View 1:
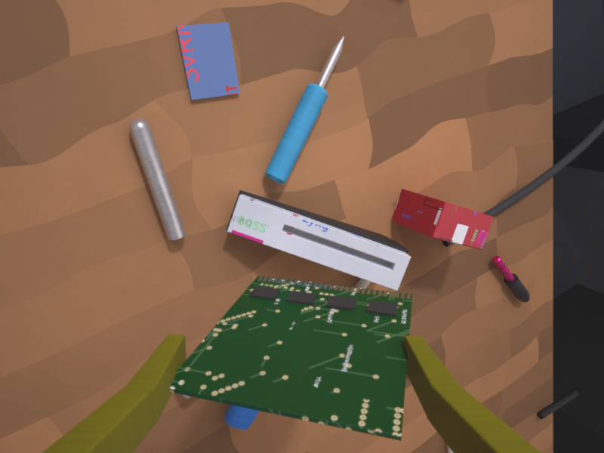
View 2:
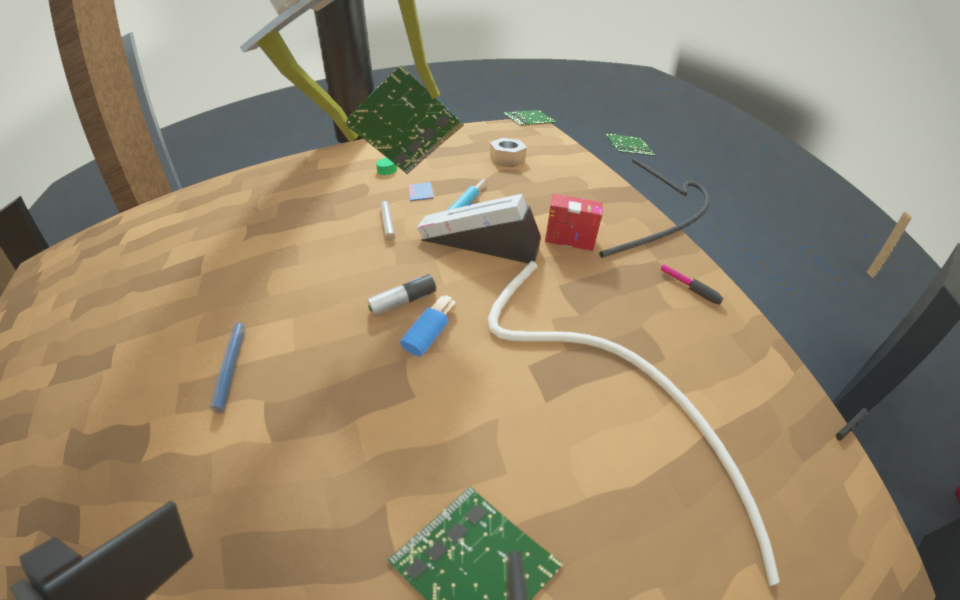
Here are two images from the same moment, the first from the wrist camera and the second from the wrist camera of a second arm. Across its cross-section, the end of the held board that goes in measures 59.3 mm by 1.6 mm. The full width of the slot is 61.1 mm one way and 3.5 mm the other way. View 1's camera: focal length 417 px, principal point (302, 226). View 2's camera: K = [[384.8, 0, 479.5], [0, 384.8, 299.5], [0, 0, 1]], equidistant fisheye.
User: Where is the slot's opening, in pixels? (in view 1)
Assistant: (339, 247)
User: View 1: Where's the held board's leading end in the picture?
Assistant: (331, 286)
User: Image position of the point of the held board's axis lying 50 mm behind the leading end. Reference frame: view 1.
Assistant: (291, 371)
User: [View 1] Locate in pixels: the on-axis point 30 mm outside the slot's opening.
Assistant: (347, 260)
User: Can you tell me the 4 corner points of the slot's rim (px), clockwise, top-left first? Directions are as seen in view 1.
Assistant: (284, 224), (394, 264), (392, 270), (281, 231)
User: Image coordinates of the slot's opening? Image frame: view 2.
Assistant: (477, 207)
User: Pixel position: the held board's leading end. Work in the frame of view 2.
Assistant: (434, 150)
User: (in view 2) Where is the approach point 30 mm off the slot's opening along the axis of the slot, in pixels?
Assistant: (462, 175)
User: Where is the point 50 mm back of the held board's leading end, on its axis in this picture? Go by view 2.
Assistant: (385, 107)
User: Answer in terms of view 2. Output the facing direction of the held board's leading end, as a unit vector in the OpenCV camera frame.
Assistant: [0.64, 0.46, 0.62]
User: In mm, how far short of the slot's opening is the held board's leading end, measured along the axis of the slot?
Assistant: 58.6 mm
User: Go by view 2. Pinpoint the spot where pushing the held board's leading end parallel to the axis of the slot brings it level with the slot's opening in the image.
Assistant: (465, 213)
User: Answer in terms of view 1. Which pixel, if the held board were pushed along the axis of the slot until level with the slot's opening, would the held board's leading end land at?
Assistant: (319, 253)
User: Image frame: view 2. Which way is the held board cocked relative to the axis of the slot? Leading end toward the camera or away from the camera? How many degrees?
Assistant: away, 8 degrees
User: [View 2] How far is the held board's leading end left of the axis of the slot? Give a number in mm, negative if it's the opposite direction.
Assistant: 10.6
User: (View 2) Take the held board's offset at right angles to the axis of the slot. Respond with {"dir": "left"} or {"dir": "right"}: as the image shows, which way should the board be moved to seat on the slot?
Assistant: {"dir": "right"}
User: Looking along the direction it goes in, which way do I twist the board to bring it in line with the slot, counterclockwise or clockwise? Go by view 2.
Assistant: Twist it 19° clockwise.
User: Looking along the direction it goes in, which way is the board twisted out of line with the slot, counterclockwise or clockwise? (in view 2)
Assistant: It's twisted 19° counterclockwise out of line.
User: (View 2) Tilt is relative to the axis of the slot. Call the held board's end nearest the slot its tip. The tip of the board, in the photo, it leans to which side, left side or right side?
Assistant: right
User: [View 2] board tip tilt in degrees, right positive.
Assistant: 20
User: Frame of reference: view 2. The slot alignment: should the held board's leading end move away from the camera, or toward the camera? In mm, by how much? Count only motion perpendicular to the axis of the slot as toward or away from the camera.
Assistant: away, 1.1 mm
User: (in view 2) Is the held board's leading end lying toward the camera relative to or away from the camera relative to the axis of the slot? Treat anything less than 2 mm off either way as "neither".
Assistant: neither
